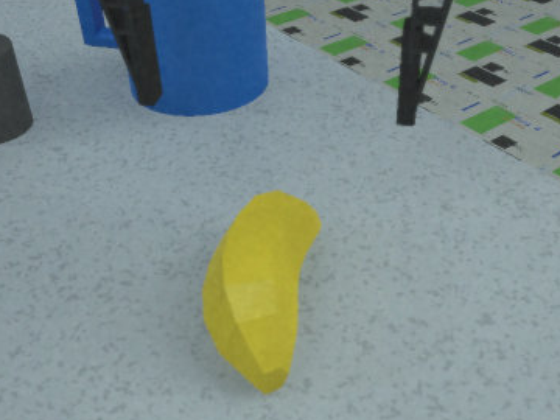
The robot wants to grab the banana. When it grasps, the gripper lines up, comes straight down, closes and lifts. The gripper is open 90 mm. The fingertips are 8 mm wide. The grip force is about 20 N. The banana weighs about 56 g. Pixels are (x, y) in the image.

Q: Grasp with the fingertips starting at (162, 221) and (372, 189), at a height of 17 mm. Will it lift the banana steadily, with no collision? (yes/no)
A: no
